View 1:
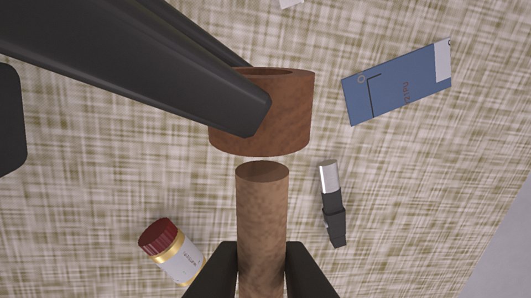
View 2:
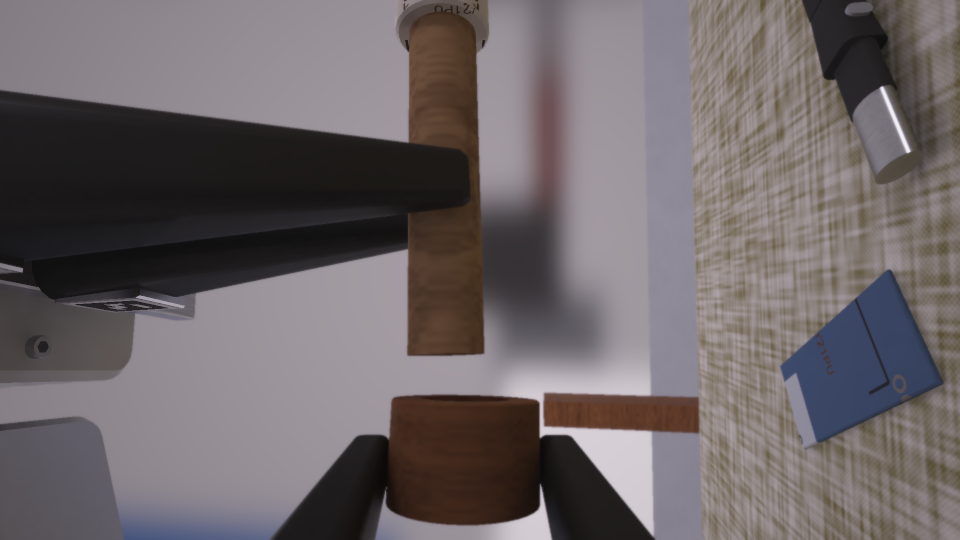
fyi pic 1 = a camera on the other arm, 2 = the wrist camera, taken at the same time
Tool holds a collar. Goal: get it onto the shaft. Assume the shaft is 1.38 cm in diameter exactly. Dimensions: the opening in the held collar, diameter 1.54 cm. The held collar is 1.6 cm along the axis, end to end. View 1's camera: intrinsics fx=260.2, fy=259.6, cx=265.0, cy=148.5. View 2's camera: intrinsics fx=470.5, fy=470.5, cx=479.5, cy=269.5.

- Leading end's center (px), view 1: (259, 137)
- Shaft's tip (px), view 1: (262, 170)
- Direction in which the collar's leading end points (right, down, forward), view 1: [-0.02, 0.93, 0.38]
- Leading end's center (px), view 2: (465, 398)
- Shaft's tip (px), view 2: (446, 354)
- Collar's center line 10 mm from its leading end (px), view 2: (464, 459)
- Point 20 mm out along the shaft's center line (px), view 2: (447, 474)
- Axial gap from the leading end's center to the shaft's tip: 7.6 mm
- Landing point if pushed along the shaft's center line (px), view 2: (465, 354)
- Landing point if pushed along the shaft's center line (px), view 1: (259, 165)
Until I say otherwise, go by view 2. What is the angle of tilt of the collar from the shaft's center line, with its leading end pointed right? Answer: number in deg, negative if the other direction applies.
+3
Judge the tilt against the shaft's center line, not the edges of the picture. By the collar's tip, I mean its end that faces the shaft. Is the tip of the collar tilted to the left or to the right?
The tip is tilted to the right.
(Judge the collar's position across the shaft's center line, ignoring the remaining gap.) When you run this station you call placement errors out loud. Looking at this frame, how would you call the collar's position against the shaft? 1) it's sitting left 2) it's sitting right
2
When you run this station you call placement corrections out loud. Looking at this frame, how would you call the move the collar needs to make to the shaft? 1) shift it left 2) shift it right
1
